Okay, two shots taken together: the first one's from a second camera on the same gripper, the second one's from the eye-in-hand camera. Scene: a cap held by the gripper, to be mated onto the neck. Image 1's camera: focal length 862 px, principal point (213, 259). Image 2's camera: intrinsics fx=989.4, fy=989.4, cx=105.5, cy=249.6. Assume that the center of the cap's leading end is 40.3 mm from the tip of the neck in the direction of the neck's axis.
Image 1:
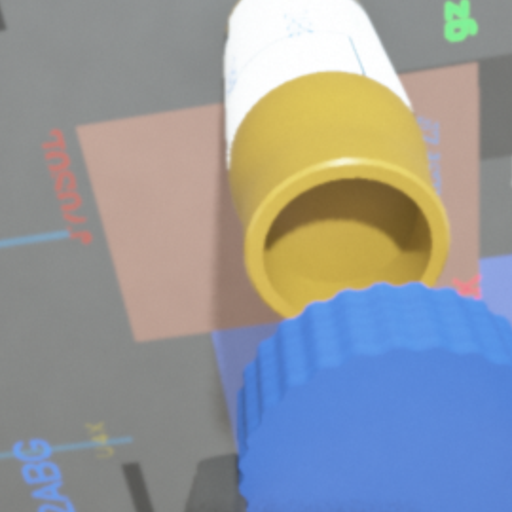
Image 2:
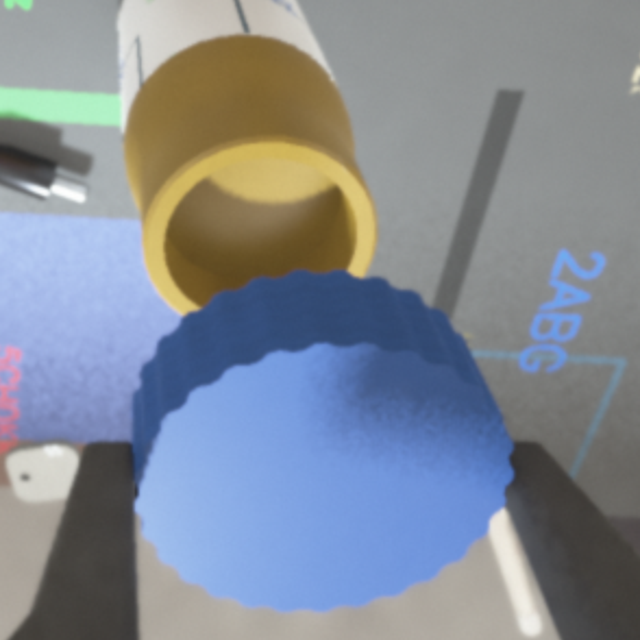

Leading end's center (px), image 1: (384, 404)
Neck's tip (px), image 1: (347, 252)
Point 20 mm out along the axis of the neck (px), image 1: (363, 317)
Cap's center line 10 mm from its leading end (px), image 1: (396, 454)
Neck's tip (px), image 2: (260, 244)
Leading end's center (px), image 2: (301, 410)
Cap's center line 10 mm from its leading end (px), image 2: (316, 468)
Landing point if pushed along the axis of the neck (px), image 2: (260, 240)
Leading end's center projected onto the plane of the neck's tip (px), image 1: (348, 255)
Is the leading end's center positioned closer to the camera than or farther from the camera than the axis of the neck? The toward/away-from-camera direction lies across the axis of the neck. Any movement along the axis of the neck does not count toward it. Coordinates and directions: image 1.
Farther
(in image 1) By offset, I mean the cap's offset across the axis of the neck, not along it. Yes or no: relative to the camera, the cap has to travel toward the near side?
Yes
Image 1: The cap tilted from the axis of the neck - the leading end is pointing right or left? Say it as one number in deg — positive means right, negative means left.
0
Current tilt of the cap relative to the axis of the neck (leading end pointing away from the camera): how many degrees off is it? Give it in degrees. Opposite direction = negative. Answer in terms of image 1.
0
